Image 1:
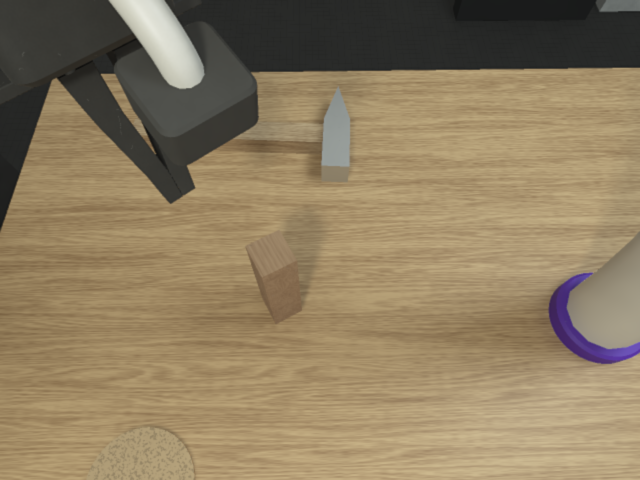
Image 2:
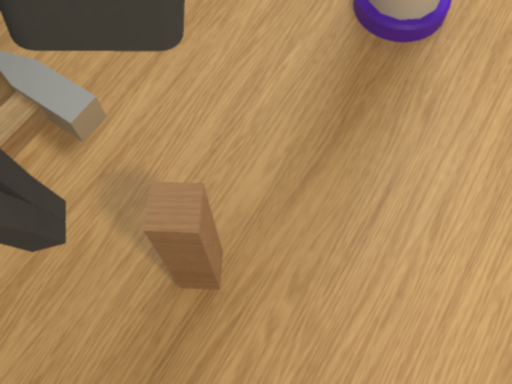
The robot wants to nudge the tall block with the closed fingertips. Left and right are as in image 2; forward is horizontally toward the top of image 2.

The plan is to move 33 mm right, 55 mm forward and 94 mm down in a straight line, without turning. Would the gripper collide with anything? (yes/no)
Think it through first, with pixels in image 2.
Path of the gripper's tip: (48, 226) to (176, 195)
Height above the table: 204 mm to 109 mm
After 92 mm, a finger hits the tall block at (146, 209).
Answer: yes
